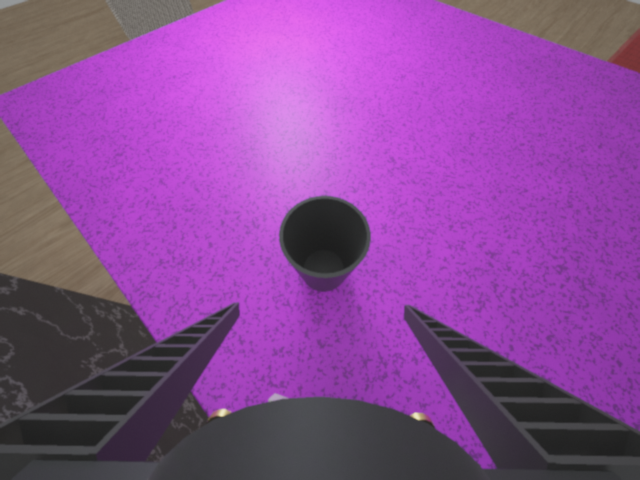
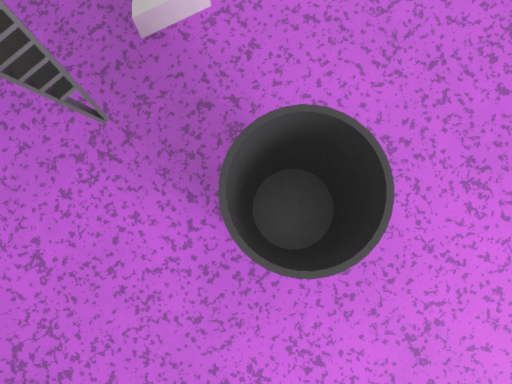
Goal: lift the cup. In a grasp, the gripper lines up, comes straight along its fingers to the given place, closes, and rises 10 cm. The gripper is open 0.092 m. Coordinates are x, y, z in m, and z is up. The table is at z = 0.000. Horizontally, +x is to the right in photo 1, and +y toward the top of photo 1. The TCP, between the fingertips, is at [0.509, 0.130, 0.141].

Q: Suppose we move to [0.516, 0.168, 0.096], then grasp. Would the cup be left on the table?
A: Yes

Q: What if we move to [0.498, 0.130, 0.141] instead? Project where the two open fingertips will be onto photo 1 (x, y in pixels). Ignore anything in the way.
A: [218, 309] and [382, 311]

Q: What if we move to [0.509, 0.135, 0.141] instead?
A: [241, 299] and [402, 301]

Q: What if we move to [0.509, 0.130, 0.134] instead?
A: [243, 310] and [400, 312]

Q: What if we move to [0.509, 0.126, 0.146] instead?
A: [235, 313] and [407, 316]

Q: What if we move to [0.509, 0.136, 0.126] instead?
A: [248, 303] and [394, 305]

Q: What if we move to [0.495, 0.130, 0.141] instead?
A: [213, 309] and [377, 311]

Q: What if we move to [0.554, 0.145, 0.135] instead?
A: [319, 284] and [470, 286]
